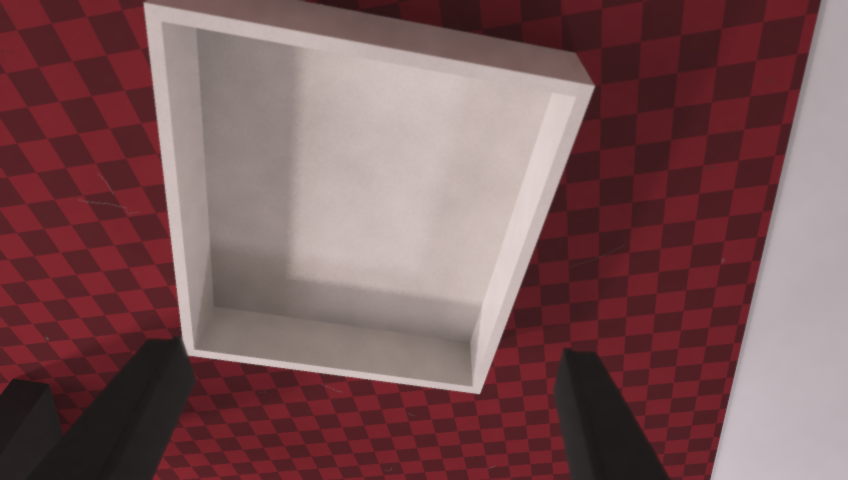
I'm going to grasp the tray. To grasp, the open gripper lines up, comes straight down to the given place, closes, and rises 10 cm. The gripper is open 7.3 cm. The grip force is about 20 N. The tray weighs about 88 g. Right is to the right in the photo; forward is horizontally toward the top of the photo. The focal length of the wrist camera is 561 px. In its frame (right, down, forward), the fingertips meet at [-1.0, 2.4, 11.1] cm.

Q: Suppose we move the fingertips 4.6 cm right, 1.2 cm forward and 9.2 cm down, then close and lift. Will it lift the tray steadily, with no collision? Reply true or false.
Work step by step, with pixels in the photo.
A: Open fingertips: [427, 113] and [659, 119]
Their height above the table: 1.1 cm
Way in: clear.
The fingers overlap it by 1.6 cm from their tips.
Width at the pads: 0.5 cm
Once gripped, the pads press on it head-on.
Weight: about 88 g
Center of mass: [358, 213], 7.8 cm horizontally from the middle of where it's gripped
The pads can hold that.
Answer: true

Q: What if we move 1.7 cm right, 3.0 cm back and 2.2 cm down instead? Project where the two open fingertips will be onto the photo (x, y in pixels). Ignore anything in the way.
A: [314, 373] and [594, 381]
